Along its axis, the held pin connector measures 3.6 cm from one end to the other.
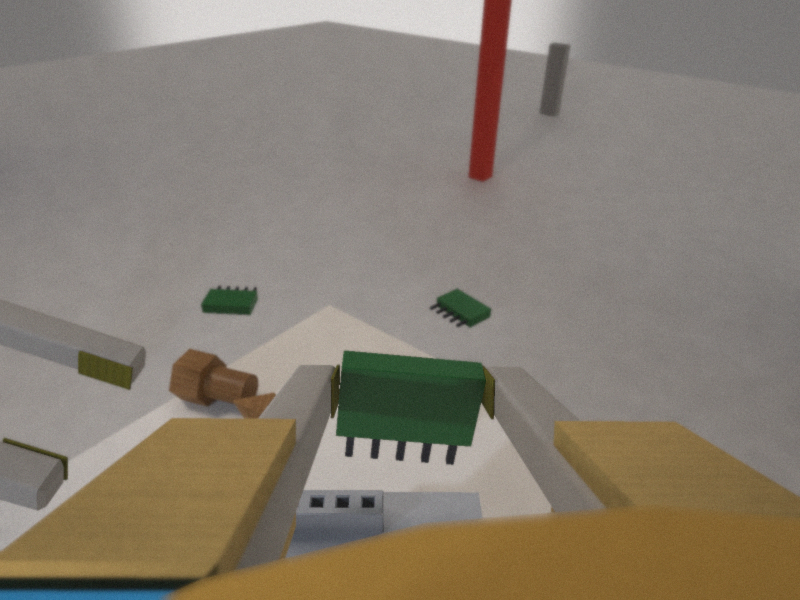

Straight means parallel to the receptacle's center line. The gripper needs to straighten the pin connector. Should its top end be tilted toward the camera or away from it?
toward

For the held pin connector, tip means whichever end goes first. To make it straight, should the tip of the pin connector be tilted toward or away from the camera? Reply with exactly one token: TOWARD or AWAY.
AWAY

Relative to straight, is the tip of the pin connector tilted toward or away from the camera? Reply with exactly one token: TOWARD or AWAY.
TOWARD

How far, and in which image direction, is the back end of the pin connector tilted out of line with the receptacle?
6° to the right

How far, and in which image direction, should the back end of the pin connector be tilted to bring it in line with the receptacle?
6° to the left

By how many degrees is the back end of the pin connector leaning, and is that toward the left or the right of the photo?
6°, toward the right.

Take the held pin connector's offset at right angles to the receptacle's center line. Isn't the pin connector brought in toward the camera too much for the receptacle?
No

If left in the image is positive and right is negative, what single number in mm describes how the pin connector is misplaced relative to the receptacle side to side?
-26.2 mm

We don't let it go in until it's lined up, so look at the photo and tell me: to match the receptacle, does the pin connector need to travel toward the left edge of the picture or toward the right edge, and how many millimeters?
Toward the left edge, 26.2 mm
